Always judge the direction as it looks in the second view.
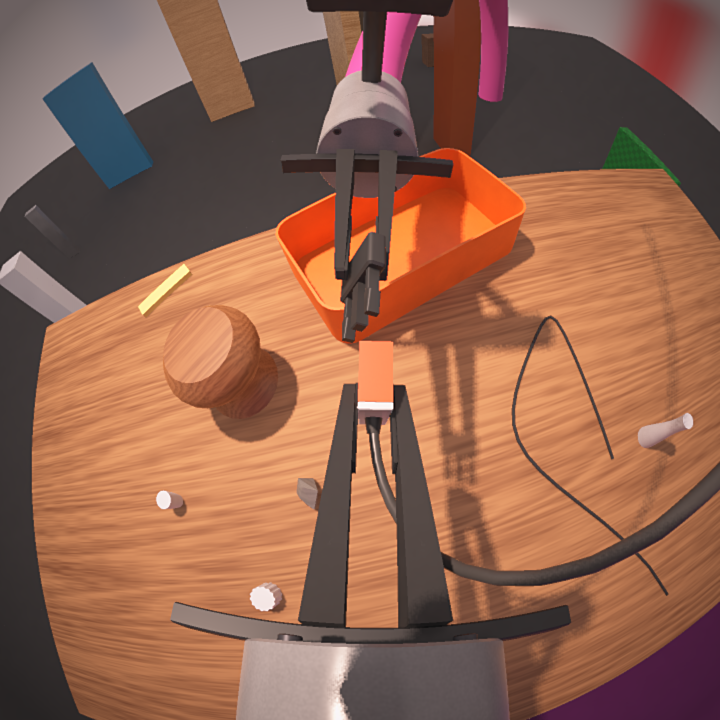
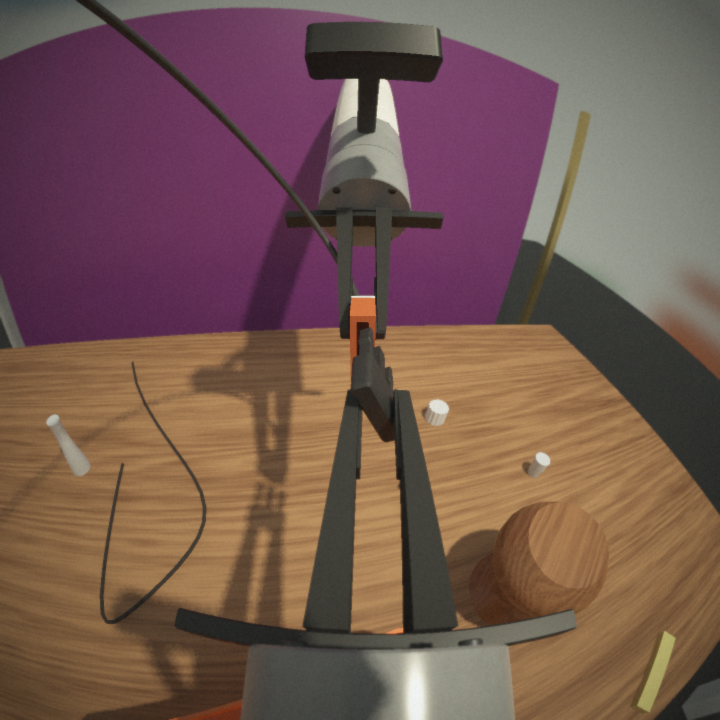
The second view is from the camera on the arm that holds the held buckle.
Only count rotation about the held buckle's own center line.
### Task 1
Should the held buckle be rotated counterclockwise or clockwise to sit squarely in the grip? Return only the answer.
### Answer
Clockwise
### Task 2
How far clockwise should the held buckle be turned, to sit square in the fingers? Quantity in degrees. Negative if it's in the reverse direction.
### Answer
+23
